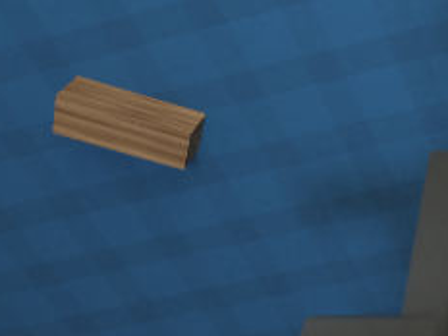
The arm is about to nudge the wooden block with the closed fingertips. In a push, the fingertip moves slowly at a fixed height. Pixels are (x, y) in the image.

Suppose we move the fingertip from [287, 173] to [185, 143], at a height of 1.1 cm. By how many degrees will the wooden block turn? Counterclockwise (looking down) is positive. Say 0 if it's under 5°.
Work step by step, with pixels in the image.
In the image, it goes mostly left.
The center of mass is at [130, 123]. Projected to the push's height, it's at [127, 126].
The push's line passes through the center of mass.
Pushing left, through the center of mass, slides it with almost no turn.
Answer: 0
